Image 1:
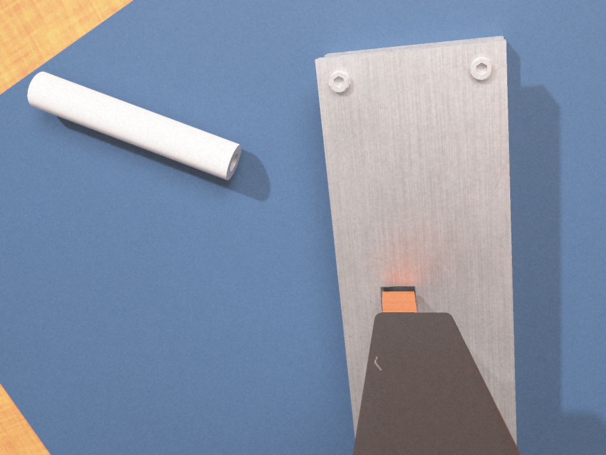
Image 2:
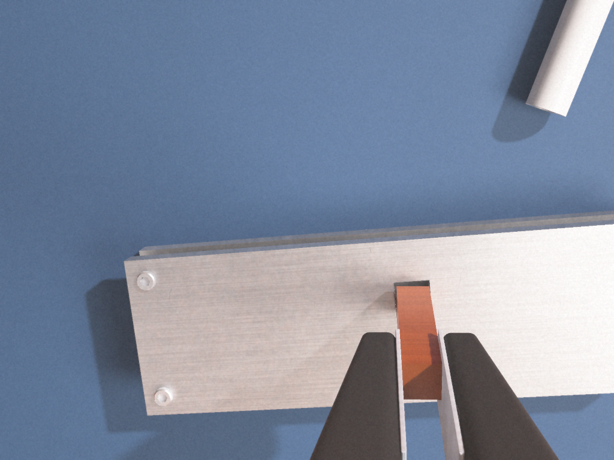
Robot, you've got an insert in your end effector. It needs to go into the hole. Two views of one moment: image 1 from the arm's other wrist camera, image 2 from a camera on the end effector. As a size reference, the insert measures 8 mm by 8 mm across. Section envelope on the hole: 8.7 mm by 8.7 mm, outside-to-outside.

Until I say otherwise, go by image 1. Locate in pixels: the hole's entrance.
[398, 302]
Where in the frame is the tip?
[398, 306]
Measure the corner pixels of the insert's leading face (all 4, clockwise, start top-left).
[382, 291], [414, 291], [414, 320], [382, 320]
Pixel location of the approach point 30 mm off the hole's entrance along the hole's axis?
[386, 359]
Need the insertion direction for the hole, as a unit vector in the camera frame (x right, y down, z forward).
[0.22, -0.32, 0.92]
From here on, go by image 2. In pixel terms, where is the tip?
[412, 301]
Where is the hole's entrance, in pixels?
[412, 298]
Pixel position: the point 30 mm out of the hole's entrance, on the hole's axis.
[418, 339]
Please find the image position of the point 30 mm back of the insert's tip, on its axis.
[419, 359]
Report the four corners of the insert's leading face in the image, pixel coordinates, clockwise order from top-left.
[396, 286], [429, 286], [428, 315], [396, 315]
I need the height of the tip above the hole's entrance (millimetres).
2.1 mm
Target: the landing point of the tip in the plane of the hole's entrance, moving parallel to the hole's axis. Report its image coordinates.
[412, 298]
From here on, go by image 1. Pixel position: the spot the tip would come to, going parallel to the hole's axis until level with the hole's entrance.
[399, 302]
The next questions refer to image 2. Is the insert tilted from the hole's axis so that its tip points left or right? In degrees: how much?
Right, 1°
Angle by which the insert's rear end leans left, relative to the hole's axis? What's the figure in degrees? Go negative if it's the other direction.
1
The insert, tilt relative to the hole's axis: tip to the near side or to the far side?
Near side
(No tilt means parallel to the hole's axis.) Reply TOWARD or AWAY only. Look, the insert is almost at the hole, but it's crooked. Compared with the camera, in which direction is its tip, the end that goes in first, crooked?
TOWARD
